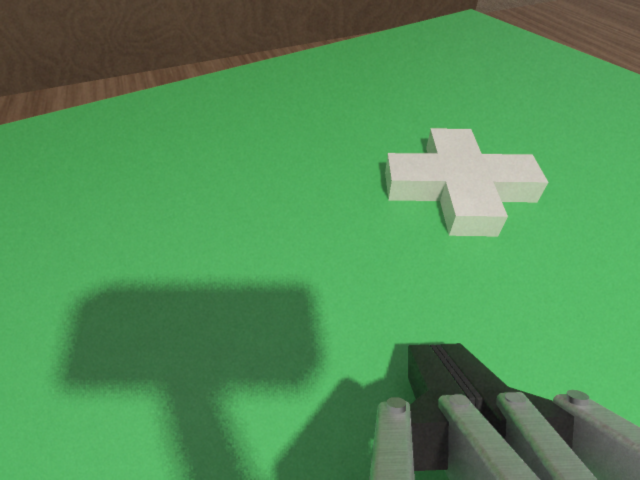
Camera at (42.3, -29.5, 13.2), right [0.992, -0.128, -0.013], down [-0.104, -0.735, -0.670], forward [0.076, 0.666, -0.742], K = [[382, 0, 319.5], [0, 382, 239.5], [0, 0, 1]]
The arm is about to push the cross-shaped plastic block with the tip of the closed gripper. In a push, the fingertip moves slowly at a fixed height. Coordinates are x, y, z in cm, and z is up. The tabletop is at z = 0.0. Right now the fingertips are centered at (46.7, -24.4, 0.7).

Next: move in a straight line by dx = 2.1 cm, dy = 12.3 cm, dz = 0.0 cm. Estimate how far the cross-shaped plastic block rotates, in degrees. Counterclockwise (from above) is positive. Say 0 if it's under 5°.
-40

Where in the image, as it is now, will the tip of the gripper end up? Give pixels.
(399, 149)

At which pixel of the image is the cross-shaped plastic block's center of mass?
(461, 177)

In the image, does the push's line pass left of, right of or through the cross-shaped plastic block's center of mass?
Left of it
